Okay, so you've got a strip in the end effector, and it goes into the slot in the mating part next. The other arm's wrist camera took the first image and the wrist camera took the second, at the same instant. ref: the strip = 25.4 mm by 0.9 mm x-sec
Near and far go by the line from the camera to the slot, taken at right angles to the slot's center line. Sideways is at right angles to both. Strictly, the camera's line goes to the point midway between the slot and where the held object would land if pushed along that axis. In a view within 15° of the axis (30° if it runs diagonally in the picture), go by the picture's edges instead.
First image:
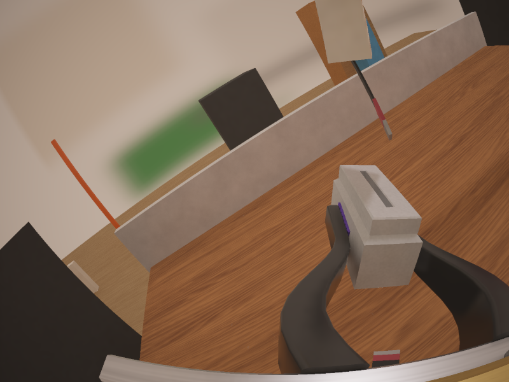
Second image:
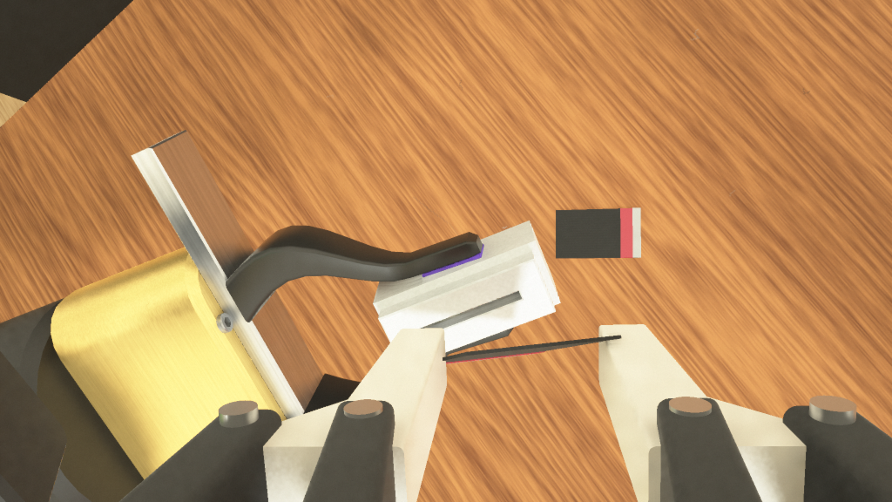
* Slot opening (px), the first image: (375, 186)
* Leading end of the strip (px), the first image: (390, 137)
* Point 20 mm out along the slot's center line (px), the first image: (383, 121)
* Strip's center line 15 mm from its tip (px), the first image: (368, 91)
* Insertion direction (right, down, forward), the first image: [0.02, 0.91, 0.42]
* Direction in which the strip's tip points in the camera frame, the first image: [0.37, 0.93, -0.07]
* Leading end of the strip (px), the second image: (471, 359)
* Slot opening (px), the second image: (466, 315)
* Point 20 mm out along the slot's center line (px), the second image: (467, 358)
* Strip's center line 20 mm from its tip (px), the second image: (500, 353)
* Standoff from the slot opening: 15 mm
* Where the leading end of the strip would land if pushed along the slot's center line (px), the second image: (470, 326)
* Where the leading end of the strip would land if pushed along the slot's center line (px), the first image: (383, 186)

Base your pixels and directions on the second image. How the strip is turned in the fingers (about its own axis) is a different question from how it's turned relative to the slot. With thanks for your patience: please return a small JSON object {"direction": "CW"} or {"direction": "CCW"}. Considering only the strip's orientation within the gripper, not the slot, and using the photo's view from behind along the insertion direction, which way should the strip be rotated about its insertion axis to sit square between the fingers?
{"direction": "CW"}

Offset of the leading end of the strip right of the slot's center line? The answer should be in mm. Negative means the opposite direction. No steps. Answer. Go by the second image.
1

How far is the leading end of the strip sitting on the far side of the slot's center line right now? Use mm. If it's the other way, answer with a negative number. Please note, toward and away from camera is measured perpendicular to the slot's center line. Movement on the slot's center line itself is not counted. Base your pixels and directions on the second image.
3

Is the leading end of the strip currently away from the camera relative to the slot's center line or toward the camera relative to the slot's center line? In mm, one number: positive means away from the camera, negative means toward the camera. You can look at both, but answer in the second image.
3

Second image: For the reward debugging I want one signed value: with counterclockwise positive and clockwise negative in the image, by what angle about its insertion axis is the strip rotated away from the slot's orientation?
-19.9°

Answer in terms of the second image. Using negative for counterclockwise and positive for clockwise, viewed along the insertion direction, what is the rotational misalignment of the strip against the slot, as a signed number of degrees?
+19.9°

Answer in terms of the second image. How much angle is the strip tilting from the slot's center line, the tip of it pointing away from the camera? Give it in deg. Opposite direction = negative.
31.9

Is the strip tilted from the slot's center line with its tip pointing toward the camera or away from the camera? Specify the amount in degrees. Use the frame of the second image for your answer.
Away, 31.9°

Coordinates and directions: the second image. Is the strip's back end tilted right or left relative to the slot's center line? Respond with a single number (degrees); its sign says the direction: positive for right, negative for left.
15.3

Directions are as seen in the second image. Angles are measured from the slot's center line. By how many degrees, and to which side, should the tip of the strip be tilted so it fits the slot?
15.3° to the right

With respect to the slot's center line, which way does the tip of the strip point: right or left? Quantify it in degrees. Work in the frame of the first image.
Right, 31.1°
